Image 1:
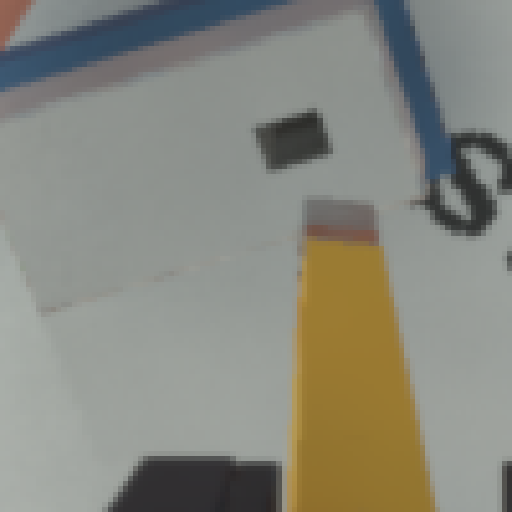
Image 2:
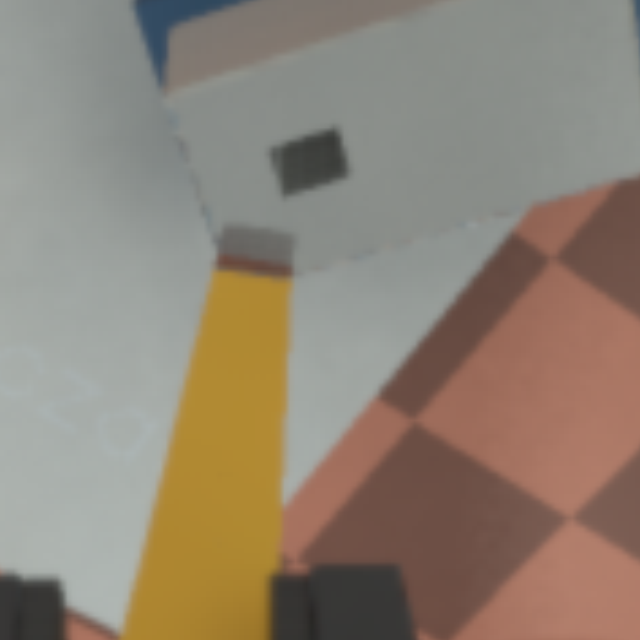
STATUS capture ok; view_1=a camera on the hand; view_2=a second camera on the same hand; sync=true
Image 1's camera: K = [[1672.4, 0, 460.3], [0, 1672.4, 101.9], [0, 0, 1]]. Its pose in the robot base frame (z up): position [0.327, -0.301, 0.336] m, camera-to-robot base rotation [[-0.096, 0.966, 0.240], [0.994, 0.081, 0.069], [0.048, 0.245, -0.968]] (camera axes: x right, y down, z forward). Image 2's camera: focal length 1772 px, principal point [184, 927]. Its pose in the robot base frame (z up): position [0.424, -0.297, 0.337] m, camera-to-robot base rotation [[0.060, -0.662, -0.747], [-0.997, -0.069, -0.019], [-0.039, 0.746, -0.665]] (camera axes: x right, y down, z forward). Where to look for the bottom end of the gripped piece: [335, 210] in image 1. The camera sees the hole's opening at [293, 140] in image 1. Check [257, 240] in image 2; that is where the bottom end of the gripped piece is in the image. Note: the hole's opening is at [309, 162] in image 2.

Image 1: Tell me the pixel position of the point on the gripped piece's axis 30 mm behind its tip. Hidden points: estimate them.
[348, 419]
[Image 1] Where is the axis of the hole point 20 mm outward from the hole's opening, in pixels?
[278, 219]
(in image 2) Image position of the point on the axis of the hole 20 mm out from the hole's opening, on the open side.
[312, 299]
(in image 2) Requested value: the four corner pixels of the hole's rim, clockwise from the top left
[267, 148], [337, 126], [351, 176], [282, 198]
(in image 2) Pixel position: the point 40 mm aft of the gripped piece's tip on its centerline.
[212, 551]
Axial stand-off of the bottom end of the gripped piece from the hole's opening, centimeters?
1.42 cm
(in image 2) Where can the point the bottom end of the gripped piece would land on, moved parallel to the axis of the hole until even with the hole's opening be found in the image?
[260, 146]
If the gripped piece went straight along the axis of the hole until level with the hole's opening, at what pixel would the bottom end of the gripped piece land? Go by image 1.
[339, 155]
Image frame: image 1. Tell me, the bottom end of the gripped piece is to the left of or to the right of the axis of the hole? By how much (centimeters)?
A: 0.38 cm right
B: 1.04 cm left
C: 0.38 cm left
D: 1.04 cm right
A
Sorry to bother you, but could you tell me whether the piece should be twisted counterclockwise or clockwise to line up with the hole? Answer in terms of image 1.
Counterclockwise
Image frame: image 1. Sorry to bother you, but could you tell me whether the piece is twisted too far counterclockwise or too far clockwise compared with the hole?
Clockwise
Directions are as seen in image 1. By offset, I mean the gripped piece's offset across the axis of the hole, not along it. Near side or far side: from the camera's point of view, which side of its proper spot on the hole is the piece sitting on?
Far side
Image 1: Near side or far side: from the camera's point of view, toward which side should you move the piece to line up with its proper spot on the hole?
Near side
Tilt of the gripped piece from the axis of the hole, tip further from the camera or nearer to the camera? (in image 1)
nearer
